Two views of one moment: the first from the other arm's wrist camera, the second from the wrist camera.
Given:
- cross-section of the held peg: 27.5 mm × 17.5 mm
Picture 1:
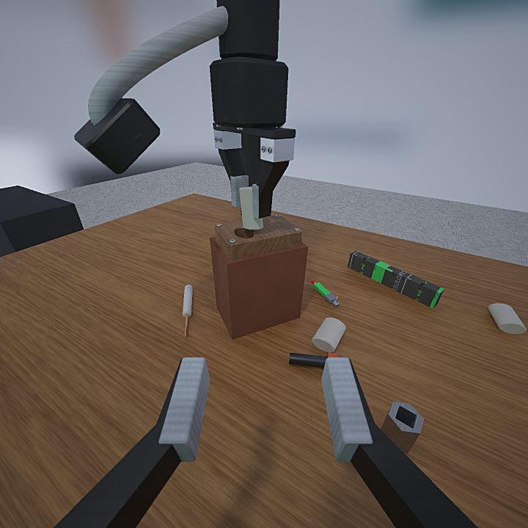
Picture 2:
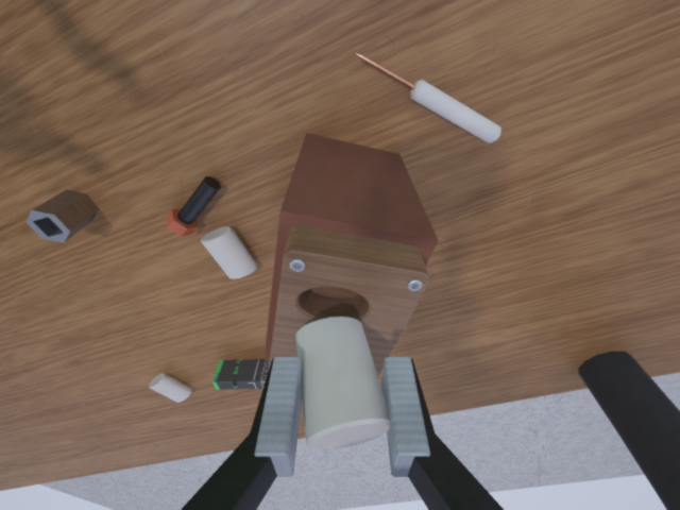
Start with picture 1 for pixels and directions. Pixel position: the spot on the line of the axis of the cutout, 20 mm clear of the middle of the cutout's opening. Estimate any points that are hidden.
(243, 214)

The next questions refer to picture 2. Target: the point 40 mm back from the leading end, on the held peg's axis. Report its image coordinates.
(349, 432)

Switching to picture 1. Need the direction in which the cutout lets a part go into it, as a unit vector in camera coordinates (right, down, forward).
[-0.02, 0.85, 0.53]

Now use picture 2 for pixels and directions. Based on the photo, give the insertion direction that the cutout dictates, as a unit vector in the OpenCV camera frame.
[0.00, -0.60, 0.80]

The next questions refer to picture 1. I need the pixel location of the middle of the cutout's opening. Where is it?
(244, 232)

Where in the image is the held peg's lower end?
(253, 227)

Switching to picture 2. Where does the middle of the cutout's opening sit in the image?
(333, 306)

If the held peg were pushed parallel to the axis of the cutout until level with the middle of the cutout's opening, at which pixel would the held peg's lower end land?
(329, 322)

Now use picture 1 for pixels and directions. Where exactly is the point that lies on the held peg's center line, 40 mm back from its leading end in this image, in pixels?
(249, 188)

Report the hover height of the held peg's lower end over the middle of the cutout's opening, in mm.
3 mm

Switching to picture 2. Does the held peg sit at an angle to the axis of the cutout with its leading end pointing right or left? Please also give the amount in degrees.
Left, 11°

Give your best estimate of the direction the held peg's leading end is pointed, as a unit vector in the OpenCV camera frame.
[-0.20, -0.62, 0.76]

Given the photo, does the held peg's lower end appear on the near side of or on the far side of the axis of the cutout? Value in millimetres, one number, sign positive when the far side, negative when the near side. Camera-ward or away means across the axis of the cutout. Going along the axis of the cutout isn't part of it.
10

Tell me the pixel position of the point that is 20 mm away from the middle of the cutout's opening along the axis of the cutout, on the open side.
(332, 348)

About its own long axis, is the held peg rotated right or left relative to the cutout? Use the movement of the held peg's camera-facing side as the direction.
Left

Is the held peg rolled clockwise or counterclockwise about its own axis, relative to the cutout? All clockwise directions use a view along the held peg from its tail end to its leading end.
Counterclockwise

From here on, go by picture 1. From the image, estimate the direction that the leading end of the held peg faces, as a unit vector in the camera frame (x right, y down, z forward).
[0.07, 0.93, 0.37]

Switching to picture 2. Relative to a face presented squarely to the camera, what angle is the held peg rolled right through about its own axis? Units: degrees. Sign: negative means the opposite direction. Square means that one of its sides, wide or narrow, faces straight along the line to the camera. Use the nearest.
6

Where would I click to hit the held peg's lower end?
(329, 329)

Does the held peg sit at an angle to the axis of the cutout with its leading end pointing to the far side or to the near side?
Near side

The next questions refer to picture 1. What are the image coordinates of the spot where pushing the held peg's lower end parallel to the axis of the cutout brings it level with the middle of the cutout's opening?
(253, 230)
